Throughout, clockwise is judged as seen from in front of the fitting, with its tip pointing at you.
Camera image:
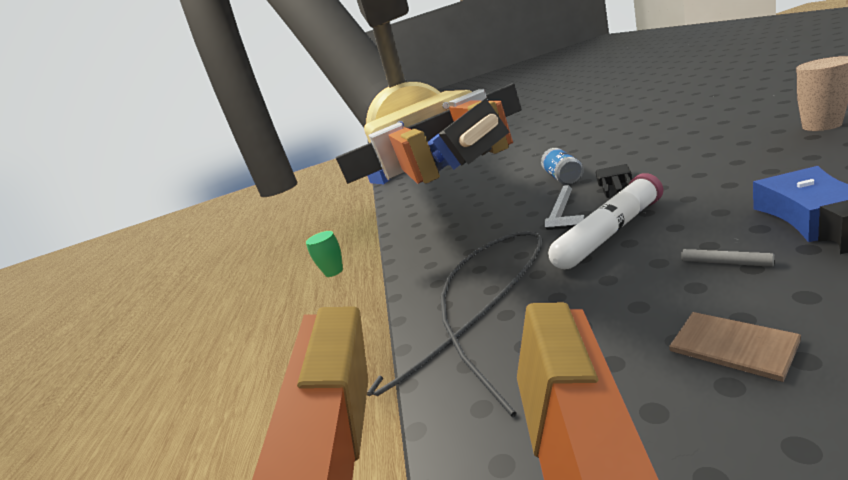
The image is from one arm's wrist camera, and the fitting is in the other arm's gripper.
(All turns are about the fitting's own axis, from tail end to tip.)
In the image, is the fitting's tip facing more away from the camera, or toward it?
Toward
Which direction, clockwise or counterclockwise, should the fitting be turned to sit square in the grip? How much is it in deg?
15° clockwise
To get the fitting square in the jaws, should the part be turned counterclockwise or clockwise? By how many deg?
15° clockwise
